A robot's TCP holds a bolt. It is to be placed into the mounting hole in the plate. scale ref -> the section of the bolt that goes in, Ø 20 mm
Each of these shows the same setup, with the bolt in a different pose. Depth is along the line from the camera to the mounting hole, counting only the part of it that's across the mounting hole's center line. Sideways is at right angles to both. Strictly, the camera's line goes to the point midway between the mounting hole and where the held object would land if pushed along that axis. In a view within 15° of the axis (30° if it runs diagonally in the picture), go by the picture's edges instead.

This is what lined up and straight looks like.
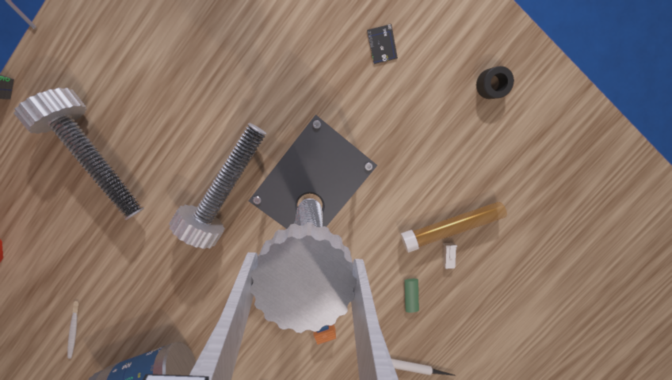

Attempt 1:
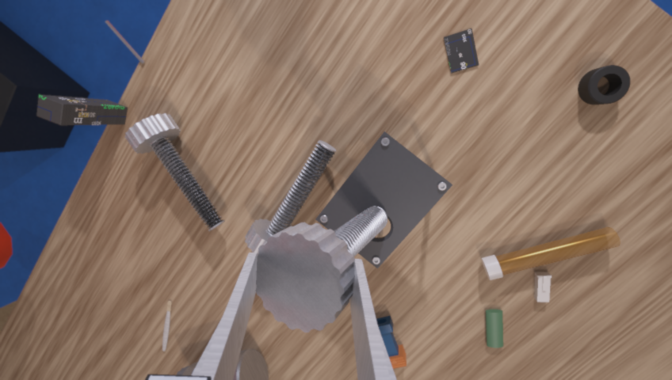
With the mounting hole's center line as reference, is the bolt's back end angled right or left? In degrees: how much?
14° left
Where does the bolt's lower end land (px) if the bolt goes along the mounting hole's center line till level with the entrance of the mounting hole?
(376, 216)
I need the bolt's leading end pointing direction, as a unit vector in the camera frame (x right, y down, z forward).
[0.41, -0.16, 0.90]

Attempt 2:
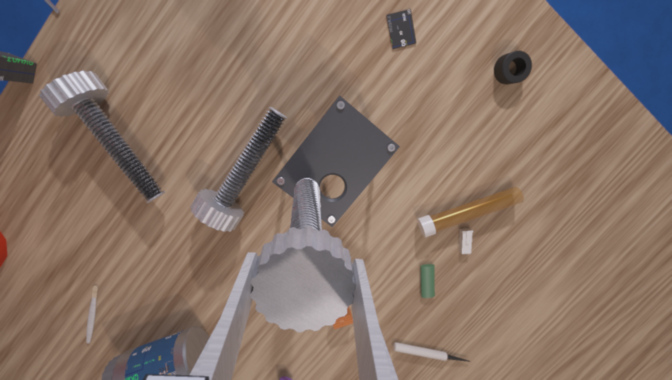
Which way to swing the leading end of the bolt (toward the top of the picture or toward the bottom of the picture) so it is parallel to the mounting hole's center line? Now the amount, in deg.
10° down
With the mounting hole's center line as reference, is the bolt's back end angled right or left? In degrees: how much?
1° right
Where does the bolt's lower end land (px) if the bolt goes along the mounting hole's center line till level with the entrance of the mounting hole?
(307, 184)
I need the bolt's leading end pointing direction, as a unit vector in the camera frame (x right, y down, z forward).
[-0.07, -0.38, 0.92]

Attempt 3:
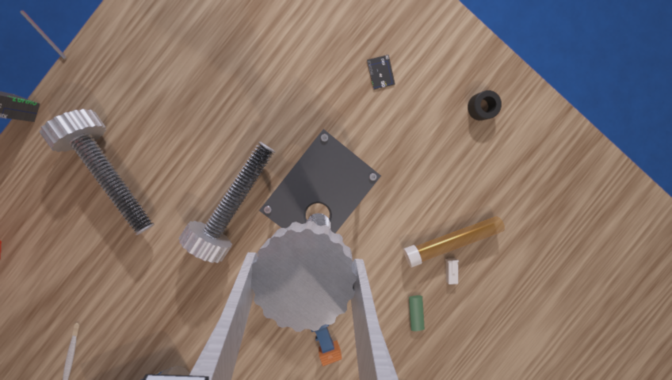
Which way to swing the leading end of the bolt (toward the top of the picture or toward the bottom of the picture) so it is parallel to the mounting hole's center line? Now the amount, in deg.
1° down
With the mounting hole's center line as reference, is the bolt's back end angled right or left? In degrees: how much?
5° left
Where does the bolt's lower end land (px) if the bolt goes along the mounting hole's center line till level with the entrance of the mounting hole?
(317, 220)
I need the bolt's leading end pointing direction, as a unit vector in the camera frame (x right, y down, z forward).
[0.01, -0.10, 0.99]

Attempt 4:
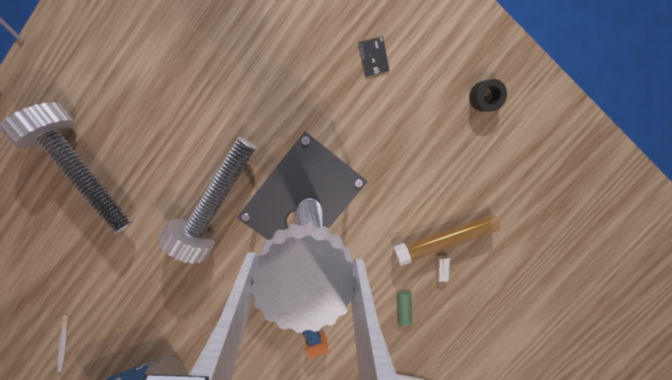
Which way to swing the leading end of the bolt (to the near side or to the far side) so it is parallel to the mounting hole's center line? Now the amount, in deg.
0°
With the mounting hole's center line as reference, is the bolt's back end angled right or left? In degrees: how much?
0°
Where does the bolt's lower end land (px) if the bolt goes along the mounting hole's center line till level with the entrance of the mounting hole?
(309, 208)
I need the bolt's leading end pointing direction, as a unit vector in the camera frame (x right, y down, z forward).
[-0.06, -0.22, 0.97]

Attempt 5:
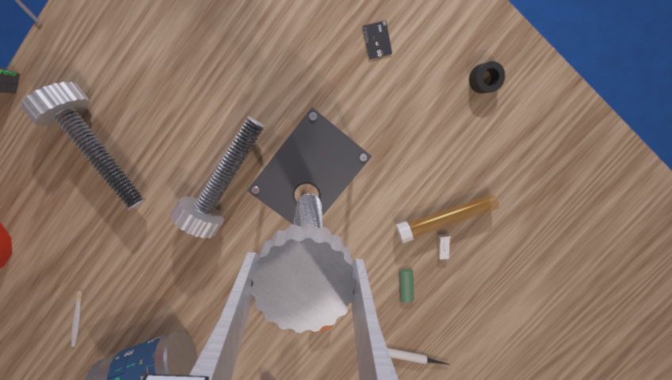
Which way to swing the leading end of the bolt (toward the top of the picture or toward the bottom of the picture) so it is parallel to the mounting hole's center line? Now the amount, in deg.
2° down
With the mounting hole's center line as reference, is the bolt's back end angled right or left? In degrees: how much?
0°
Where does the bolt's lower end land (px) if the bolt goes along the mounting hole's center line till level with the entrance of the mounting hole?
(309, 198)
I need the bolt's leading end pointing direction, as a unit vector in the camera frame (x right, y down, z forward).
[-0.06, -0.26, 0.96]

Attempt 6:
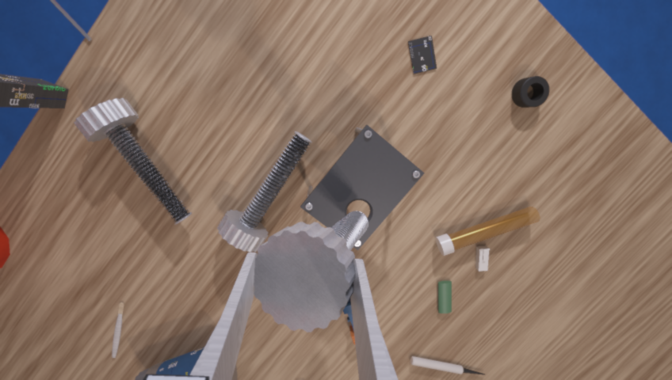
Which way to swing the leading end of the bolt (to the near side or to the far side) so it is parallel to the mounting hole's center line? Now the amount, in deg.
12° to the near side
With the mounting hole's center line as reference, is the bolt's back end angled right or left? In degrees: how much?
16° left
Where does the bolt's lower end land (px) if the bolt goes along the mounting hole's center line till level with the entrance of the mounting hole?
(353, 213)
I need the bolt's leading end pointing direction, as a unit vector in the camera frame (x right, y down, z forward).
[0.28, -0.12, 0.95]

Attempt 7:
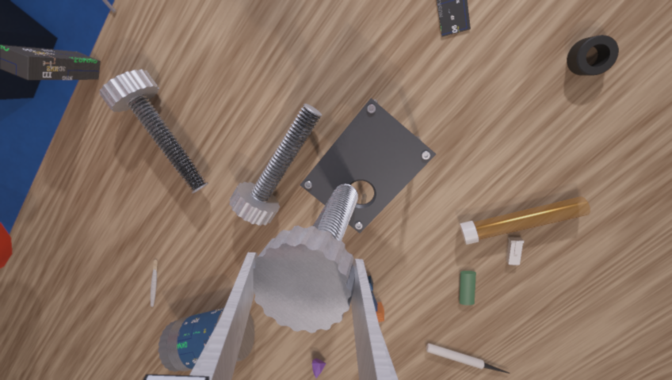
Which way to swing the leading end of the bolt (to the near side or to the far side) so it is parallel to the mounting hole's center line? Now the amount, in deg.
2° to the far side
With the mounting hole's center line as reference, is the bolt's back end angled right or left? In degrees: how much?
3° left
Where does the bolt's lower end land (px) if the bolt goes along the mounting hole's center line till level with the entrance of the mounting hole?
(347, 191)
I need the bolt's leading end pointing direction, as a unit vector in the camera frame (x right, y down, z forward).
[0.20, -0.33, 0.92]
